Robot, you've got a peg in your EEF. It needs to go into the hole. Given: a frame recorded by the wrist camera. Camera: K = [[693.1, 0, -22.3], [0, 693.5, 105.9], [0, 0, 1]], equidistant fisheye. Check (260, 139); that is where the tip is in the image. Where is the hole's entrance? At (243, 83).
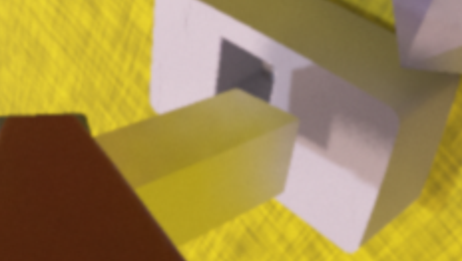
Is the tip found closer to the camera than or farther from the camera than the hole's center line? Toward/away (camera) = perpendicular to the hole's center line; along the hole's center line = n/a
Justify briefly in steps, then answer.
Tip at (260, 139), hole at (243, 83)
Gap along the axis ≈ 13.2 mm
Pushed straight in, it lands at (304, 115)
Its miss has a component of 41.2 px closer to the camera
Scale that way ≈ 3.4 px/mm
Offset = 41.2 / 3.4 = 12.1 mm
So: closer

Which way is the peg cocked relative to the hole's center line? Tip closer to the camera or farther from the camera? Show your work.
If it were straight, the peg would be seen about 49° from end-on
It's seen about 41° from end-on
Its back end leans 49 - 41 = 8° closer to the camera, so its tip points farther from the camera
So: farther

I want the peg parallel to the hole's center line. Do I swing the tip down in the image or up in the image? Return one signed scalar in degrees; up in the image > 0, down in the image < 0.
4

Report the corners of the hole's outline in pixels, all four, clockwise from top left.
(221, 37), (275, 67), (264, 130), (214, 97)

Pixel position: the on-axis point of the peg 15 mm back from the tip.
(206, 163)

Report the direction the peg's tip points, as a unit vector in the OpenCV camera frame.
[0.86, -0.23, 0.46]

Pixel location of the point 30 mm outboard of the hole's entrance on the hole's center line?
(133, 134)

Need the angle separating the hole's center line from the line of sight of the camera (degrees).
48

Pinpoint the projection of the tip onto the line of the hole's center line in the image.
(198, 104)

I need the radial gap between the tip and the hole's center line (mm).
16.5
